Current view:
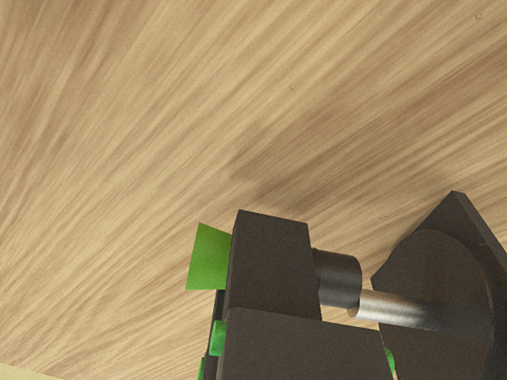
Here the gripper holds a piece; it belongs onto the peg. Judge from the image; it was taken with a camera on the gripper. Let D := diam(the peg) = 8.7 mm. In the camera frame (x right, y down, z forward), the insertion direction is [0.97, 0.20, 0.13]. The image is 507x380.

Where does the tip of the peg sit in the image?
(352,302)
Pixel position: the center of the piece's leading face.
(349,281)
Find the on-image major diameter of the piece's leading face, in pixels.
54 px
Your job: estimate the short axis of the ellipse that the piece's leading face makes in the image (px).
25 px
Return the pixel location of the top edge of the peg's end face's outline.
(353,286)
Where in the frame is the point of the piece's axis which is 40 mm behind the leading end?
(220,260)
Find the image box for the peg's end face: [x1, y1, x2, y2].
[345, 286, 360, 317]
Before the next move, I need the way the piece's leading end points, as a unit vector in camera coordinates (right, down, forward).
[0.97, 0.20, 0.13]
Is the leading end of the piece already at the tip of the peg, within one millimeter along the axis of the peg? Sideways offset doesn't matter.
yes
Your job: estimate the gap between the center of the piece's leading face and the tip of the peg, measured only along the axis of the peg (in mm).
0.2 mm
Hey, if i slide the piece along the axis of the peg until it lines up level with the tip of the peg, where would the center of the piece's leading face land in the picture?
(350,281)
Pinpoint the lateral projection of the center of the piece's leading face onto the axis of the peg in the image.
(351,301)
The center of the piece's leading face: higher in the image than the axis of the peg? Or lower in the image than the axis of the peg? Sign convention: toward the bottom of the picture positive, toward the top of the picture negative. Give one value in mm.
-5.6
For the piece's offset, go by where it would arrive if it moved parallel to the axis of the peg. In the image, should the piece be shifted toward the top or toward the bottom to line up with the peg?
Toward the bottom
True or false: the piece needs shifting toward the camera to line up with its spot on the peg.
True
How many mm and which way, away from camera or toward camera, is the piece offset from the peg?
2.3 mm away from the camera.
